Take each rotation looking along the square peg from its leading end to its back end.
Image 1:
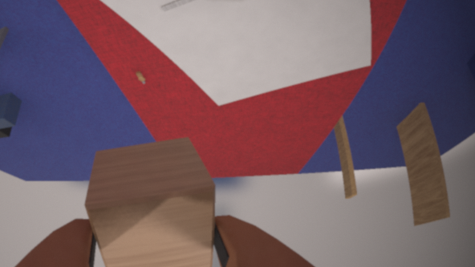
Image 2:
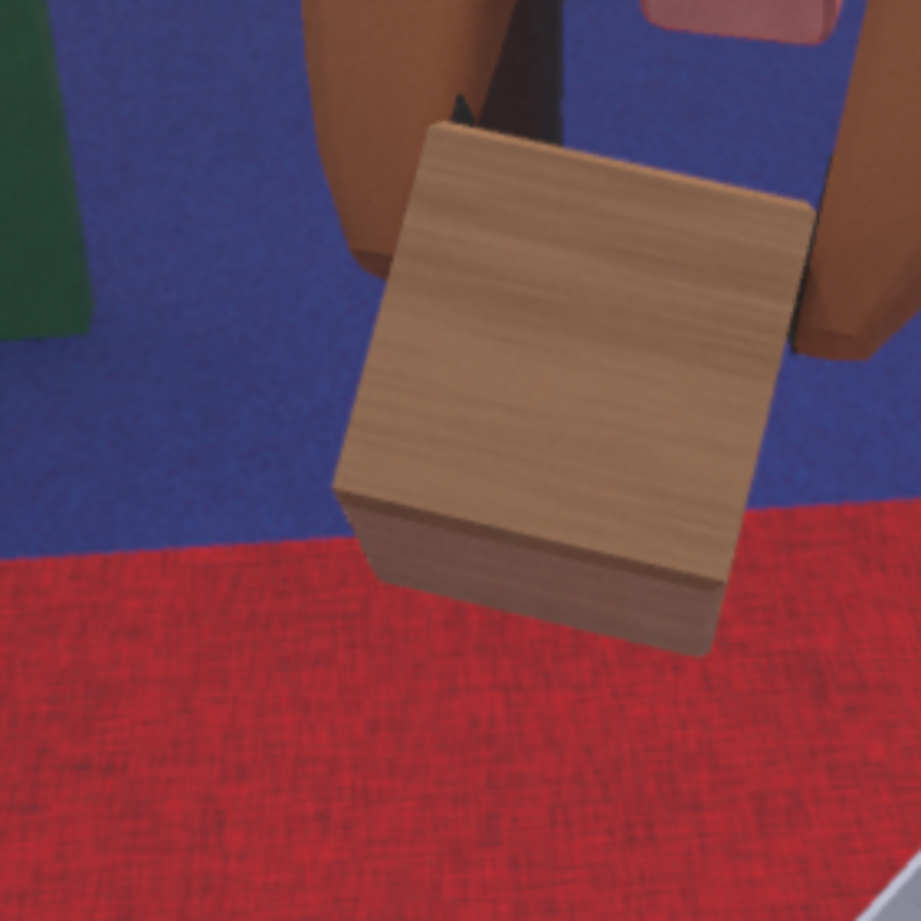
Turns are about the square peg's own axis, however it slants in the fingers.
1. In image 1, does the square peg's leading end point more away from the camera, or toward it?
away
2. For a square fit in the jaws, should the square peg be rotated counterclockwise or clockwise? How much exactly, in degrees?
counterclockwise, 9°
